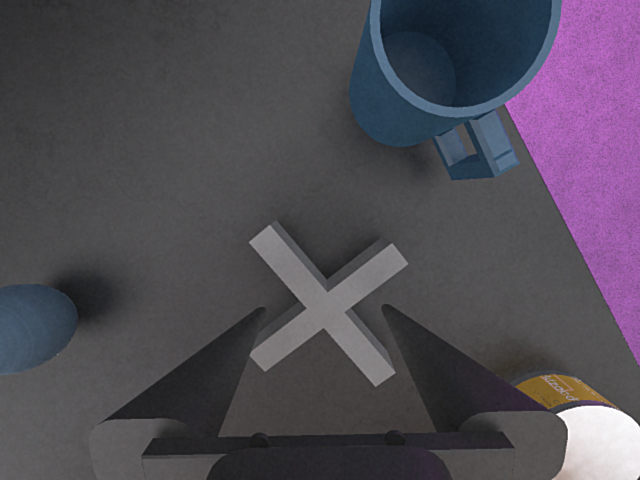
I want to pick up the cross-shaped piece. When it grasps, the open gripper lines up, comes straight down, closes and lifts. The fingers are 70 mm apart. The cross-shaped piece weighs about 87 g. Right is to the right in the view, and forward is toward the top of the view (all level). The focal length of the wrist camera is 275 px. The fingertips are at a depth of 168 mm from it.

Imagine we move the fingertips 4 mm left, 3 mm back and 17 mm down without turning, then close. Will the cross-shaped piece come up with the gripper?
Yes.

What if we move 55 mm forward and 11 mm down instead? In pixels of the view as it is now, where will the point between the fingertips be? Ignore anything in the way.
[323, 217]

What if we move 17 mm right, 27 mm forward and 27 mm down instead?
[348, 255]

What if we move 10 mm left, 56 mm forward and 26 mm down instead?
[307, 214]
